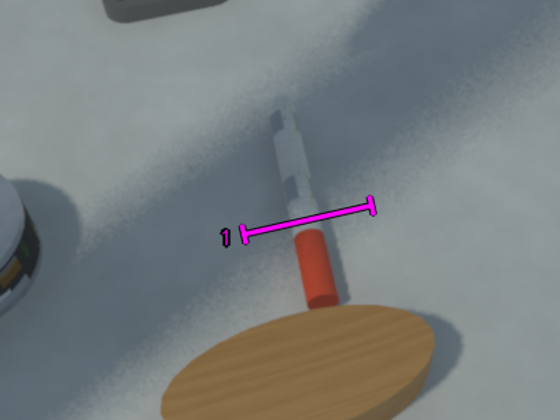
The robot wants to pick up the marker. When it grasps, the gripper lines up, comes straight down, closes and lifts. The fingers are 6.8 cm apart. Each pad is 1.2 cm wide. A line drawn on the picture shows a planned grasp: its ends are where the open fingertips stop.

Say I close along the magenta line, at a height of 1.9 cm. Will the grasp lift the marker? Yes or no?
No
